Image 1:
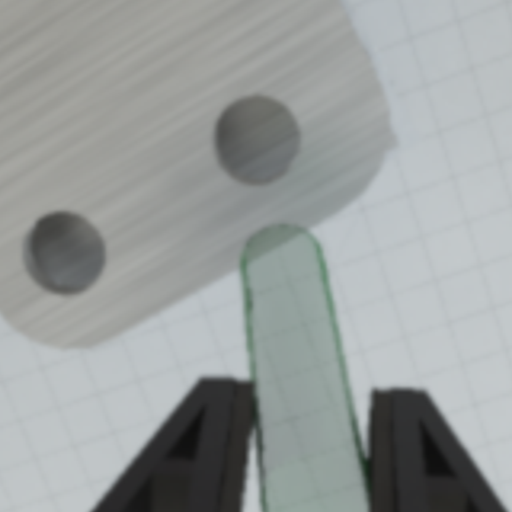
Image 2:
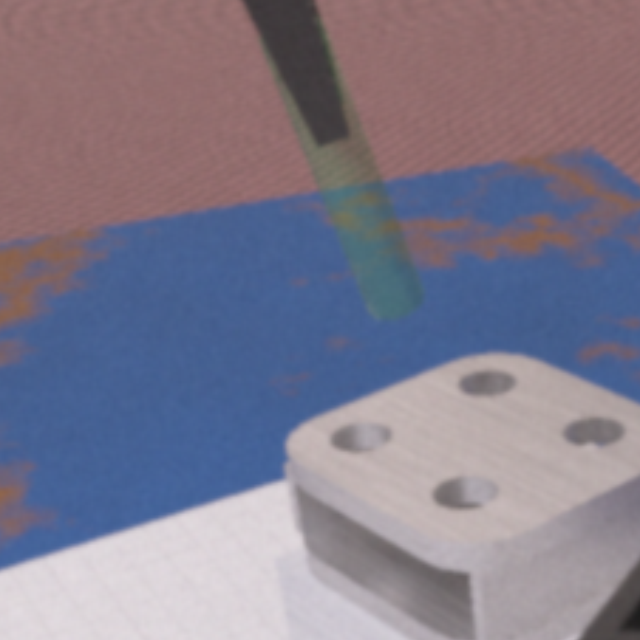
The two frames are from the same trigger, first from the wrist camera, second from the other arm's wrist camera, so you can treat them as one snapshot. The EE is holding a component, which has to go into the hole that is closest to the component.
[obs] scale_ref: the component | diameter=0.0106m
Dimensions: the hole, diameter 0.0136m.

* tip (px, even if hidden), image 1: [281, 260]
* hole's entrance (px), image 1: [256, 140]
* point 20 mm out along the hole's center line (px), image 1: [249, 159]
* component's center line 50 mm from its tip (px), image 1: [314, 488]
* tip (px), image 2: [398, 305]
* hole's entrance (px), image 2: [465, 492]
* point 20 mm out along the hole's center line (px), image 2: [456, 402]
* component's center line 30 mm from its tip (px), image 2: [339, 154]
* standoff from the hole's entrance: 43.4 mm
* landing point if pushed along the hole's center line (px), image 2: [423, 512]
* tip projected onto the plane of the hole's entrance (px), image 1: [290, 201]
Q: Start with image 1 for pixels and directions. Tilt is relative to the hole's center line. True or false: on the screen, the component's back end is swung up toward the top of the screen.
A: False
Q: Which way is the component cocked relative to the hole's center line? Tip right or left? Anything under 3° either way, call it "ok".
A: left
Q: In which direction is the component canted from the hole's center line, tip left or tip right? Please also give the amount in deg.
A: left, 6°
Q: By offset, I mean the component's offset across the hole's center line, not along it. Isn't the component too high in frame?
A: No
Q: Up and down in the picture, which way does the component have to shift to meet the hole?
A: Up
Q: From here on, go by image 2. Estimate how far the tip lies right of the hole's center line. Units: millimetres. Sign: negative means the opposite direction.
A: -8.7
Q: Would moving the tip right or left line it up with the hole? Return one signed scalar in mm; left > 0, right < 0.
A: -8.7
